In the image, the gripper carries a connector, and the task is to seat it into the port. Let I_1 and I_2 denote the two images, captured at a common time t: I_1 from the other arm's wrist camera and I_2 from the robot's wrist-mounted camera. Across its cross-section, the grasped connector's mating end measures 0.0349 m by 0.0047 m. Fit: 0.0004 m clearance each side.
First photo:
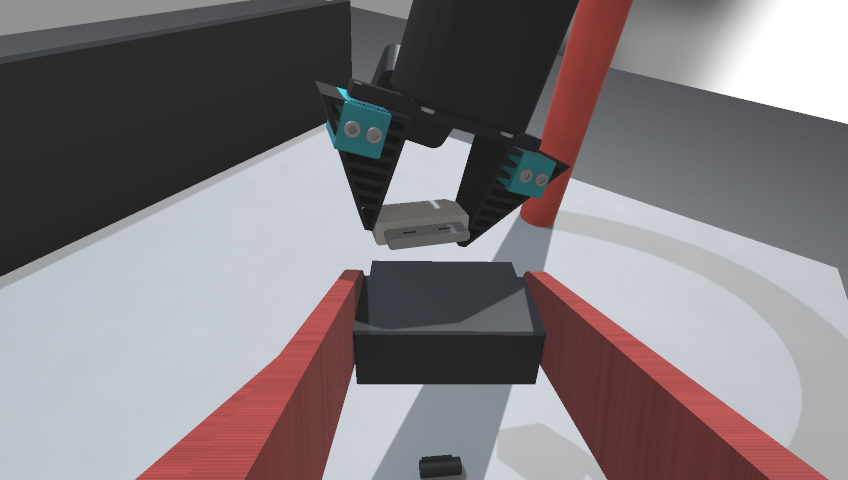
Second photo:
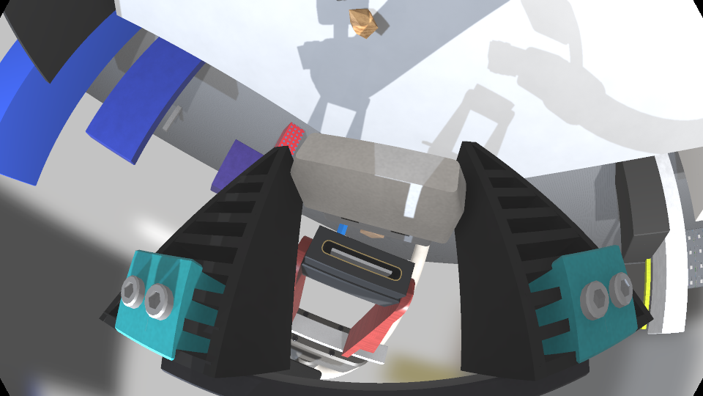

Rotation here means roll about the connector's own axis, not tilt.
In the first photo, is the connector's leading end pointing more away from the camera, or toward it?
Toward
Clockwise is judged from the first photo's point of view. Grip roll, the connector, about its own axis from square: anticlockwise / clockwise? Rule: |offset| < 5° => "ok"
Anticlockwise
